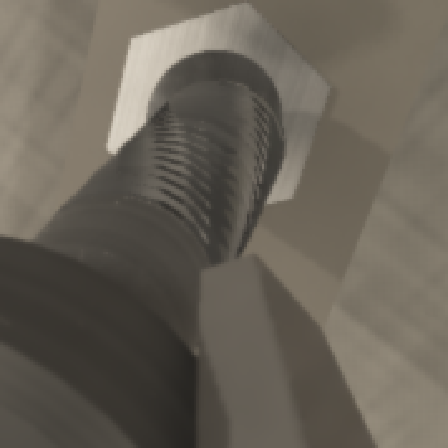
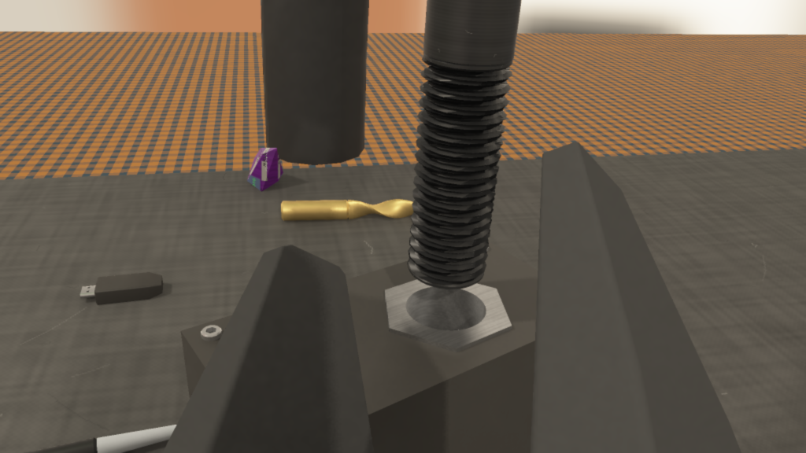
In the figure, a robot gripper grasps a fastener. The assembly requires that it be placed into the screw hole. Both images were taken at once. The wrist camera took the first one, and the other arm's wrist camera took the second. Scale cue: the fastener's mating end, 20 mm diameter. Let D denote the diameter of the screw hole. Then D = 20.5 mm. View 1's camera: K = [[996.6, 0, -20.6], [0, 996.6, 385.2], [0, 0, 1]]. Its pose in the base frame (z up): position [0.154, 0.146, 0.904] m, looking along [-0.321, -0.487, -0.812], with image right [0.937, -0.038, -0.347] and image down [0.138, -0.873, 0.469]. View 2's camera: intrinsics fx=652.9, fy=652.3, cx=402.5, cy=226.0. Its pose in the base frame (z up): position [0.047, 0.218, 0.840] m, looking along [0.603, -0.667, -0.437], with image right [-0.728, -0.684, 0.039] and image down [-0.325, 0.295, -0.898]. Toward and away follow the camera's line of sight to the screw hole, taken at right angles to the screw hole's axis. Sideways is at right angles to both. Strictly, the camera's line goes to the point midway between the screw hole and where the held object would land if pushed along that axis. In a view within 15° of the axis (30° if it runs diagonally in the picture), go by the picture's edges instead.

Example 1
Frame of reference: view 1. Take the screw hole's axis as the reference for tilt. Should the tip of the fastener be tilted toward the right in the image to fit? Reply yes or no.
no
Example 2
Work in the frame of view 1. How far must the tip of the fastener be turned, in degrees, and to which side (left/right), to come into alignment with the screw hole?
2 degrees, left
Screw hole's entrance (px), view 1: (212, 119)
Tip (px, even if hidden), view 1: (216, 146)
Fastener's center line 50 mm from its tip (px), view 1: (128, 273)
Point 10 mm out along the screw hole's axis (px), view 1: (201, 136)
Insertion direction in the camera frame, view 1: [0.35, -0.47, 0.81]
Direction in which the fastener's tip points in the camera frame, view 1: [0.38, -0.46, 0.80]
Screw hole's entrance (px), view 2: (445, 307)
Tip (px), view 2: (445, 269)
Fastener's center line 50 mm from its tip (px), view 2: (466, 72)
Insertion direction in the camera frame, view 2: [-0.04, 0.90, 0.44]
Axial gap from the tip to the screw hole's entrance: 0.95 cm
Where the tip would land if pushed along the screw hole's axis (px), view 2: (443, 301)
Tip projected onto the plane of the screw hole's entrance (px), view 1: (225, 129)
